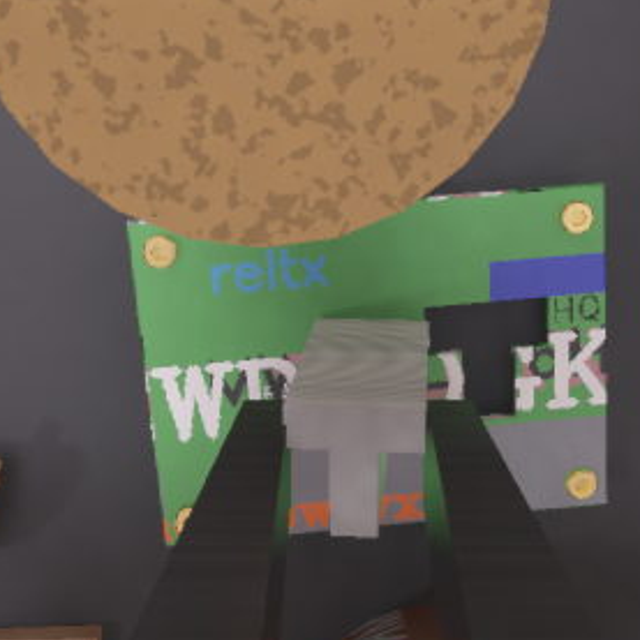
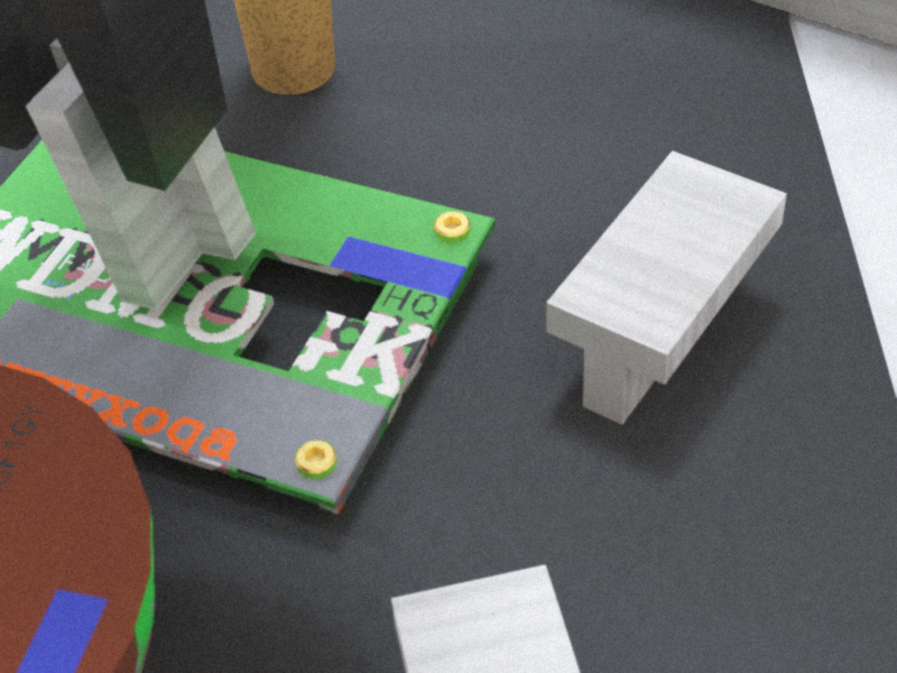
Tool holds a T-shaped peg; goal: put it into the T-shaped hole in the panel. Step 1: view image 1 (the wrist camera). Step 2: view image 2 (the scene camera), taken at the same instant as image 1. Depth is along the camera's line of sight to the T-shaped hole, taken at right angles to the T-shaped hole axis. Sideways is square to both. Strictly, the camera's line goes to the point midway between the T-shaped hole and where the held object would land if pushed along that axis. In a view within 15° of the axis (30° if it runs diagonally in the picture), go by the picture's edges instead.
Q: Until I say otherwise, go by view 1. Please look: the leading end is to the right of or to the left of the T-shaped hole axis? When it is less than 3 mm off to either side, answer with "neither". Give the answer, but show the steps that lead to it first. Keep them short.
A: Leading end at x=371, y=372, T-shaped hole at x=488, y=361
Gap along the axis ≈ 2.8 mm
Pushed straight in, it lands at x=370, y=367
Its miss has a component of 110.2 px left
Scale that way ≈ 5.35 px/mm
Offset = 110.2 / 5.35 = 20.6 mm
Final answer: Left
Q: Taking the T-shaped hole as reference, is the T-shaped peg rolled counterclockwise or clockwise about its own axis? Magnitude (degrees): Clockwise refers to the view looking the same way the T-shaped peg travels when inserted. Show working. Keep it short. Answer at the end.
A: Across its leading end, its midline runs from x=316, y=370 to x=427, y=374
Matched to the T-shaped hole, that would run from x=316, y=374 to x=427, y=370
So it's rolled about 4° clockwise
Final answer: Clockwise, 4°
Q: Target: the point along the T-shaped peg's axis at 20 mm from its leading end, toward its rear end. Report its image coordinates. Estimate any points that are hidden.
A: x=363, y=416
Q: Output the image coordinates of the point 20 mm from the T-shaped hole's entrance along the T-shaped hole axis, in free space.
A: x=513, y=400
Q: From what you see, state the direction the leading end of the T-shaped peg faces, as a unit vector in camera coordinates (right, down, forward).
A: [0.09, -0.25, 0.96]
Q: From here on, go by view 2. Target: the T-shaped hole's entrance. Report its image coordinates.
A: x=293, y=312
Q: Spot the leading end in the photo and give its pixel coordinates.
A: x=174, y=263
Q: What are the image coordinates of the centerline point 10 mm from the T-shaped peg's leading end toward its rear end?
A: x=153, y=218
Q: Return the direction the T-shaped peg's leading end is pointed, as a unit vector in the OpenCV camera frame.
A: [0.20, 0.70, 0.69]
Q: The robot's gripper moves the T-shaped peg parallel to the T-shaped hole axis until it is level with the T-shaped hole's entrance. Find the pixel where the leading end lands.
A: x=177, y=275
